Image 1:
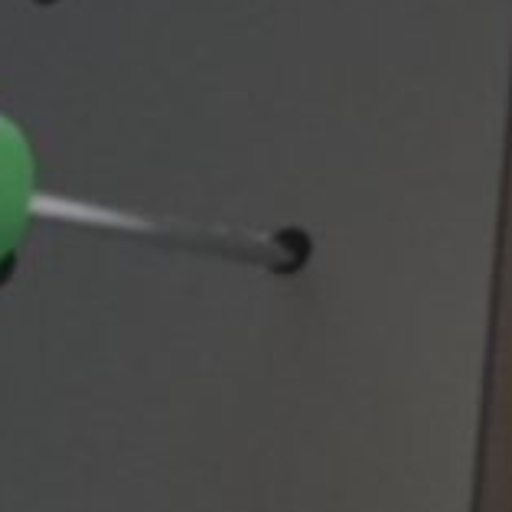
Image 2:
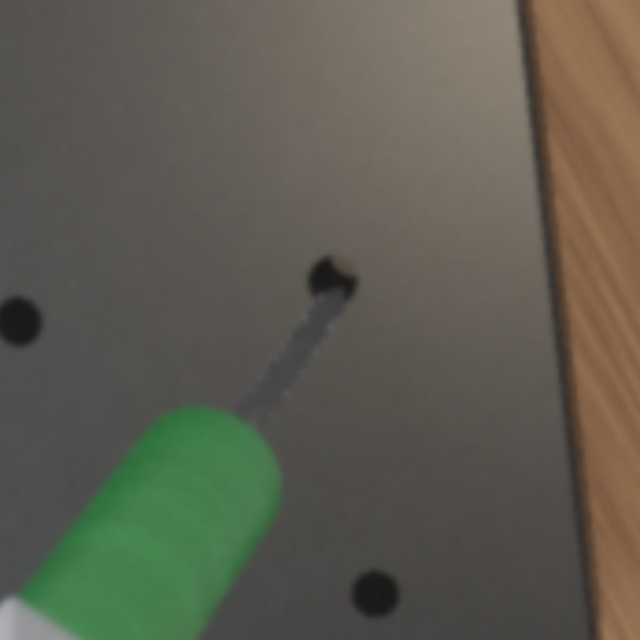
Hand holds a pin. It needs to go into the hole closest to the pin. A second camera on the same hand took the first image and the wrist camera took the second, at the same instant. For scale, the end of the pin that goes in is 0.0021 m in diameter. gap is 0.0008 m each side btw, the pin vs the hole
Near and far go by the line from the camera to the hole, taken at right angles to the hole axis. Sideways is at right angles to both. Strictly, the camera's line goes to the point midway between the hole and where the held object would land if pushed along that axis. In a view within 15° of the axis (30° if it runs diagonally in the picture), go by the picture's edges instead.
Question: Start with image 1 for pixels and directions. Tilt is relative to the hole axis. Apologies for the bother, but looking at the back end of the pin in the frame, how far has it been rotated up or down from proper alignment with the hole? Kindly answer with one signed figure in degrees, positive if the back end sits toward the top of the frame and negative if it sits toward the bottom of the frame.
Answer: -19°

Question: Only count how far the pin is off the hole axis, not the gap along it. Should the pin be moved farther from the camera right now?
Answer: Yes
